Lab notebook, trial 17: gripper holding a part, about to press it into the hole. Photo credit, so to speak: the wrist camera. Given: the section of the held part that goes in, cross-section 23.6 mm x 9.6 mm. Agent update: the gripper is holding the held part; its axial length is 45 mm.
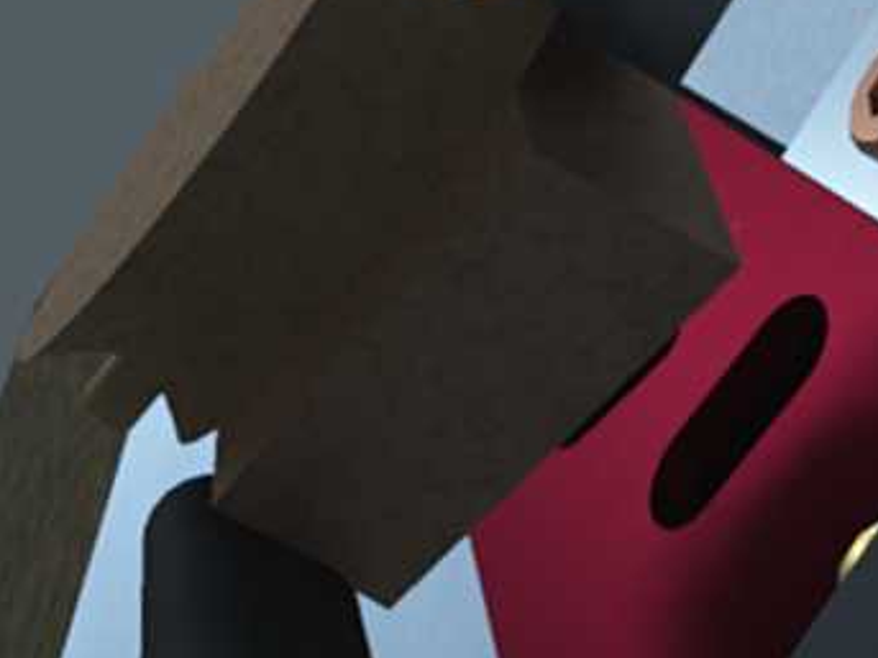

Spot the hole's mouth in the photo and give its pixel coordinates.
(735, 412)

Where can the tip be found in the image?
(613, 373)

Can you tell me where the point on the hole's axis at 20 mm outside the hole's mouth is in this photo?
(549, 305)

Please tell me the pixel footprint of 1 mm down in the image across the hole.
11.2

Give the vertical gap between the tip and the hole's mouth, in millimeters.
11 mm

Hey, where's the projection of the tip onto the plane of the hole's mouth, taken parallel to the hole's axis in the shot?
(716, 431)

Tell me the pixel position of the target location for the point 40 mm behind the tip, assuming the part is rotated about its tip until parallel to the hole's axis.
(231, 156)

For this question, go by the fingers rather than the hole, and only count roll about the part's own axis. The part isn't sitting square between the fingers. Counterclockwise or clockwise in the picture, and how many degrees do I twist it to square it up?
Counterclockwise, 19.5°

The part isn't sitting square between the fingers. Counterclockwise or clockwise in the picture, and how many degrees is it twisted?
Clockwise, 19.5°

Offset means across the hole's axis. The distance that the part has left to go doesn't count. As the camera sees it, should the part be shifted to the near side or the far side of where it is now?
the near side

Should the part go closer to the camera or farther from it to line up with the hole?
Closer

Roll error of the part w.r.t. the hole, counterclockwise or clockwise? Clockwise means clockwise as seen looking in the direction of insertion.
Clockwise

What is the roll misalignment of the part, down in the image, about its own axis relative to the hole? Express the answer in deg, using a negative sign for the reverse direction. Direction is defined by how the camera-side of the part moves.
11.6

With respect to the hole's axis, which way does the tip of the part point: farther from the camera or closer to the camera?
Farther

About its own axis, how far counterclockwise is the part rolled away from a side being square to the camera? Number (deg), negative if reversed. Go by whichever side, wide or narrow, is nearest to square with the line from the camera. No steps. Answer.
-29.9
